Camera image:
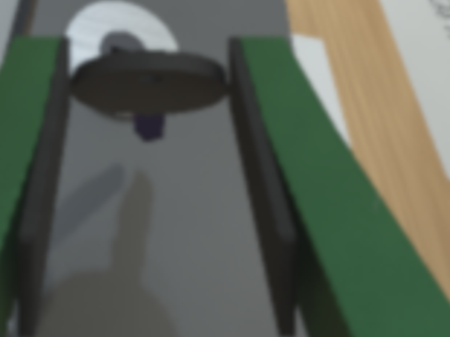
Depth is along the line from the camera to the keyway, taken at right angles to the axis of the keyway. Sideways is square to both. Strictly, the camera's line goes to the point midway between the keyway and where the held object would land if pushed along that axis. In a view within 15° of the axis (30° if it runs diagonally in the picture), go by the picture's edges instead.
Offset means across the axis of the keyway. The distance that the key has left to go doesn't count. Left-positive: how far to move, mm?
12.4 mm
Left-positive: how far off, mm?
-12.4 mm
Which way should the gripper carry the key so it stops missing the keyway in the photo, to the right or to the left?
It should carry it to the left.
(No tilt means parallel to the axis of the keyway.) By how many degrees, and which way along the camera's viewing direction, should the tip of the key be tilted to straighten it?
25° toward the camera
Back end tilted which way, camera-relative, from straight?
Toward the camera.
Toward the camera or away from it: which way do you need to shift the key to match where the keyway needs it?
Away
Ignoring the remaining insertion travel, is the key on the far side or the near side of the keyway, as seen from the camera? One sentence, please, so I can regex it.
It is on the near side.
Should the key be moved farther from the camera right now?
Yes
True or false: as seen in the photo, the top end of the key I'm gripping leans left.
True
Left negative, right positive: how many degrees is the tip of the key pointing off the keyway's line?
7°
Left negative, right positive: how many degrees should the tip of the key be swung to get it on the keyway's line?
-7°
